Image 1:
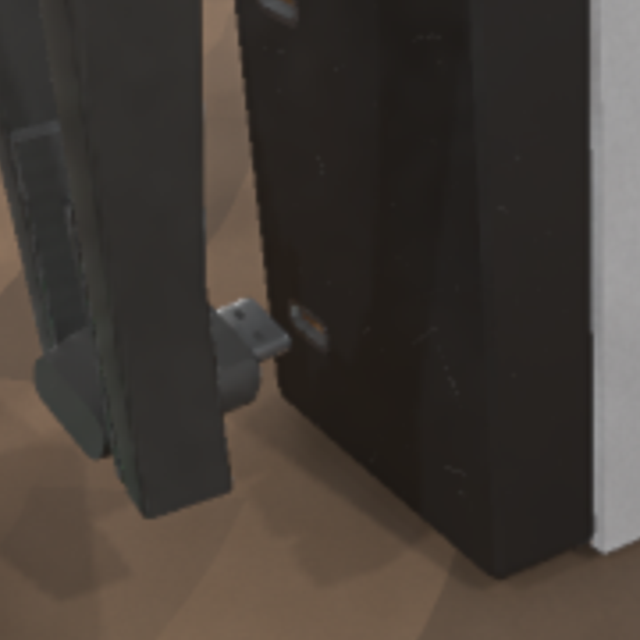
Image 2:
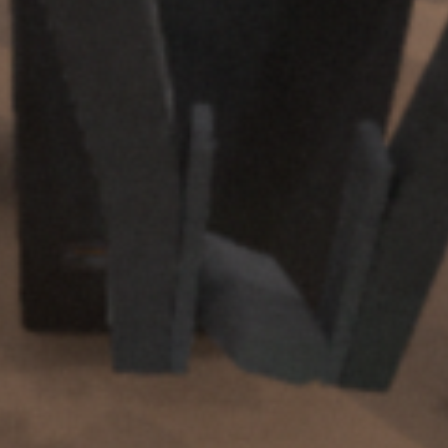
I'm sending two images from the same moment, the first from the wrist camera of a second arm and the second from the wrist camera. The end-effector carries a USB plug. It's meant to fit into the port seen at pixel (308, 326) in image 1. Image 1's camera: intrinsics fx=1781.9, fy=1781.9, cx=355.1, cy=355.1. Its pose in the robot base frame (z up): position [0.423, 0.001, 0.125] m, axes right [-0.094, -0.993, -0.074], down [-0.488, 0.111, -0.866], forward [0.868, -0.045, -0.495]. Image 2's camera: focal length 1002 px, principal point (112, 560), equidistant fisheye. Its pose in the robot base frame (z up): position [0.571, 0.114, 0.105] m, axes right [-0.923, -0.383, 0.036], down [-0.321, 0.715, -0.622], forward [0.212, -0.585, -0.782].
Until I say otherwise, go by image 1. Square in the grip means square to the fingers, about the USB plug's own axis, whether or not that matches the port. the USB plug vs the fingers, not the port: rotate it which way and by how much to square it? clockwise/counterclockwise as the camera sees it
counterclockwise, 23.4°

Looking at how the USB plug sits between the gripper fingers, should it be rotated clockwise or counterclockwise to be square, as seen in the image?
Counterclockwise

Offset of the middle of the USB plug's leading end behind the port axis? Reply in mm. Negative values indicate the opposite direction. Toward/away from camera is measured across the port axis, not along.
-17.8

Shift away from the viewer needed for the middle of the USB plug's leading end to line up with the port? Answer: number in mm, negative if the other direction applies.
17.8

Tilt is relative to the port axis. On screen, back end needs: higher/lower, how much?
Higher, 3.4°

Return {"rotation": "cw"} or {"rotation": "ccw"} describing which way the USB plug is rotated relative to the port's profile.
{"rotation": "cw"}

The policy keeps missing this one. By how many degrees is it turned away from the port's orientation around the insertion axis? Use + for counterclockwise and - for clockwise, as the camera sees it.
-24.1°

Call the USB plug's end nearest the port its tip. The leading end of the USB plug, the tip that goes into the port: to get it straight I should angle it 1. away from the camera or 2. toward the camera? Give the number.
2

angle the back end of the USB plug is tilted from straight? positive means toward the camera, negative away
+12.0°

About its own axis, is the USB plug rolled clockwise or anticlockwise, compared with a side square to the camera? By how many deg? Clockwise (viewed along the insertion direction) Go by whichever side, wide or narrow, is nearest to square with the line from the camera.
anticlockwise, 33.2°
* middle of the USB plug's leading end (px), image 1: (269, 323)
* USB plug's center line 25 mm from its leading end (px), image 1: (86, 400)
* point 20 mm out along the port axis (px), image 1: (164, 376)
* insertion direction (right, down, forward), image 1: [0.86, -0.31, 0.41]
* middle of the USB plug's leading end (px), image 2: (207, 241)
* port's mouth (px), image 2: (97, 255)
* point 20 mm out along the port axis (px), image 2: (102, 337)
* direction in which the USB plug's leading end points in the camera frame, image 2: [-0.25, -0.73, 0.64]
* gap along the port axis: 12.0 mm
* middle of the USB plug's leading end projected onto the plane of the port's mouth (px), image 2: (198, 196)
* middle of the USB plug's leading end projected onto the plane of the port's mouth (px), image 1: (360, 292)
